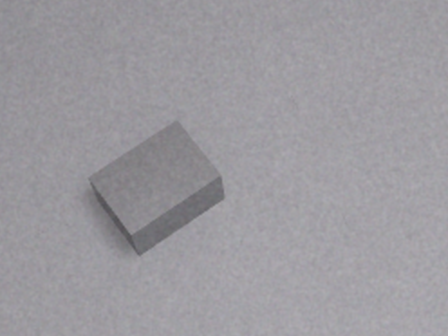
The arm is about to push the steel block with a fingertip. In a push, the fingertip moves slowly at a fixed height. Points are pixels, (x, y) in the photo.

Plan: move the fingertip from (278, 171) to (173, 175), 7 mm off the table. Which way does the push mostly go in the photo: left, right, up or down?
left

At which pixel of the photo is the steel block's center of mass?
(158, 188)

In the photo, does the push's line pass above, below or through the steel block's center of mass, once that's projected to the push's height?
Above it

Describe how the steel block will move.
It slides, and turns counterclockwise by about 20° (seen from above).
